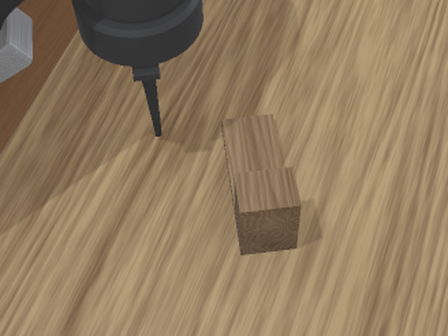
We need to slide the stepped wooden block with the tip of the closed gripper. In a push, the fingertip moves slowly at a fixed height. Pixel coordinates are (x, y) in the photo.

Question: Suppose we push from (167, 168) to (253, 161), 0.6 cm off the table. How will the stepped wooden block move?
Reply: It slides, and turns clockwise by about 20° (seen from above).
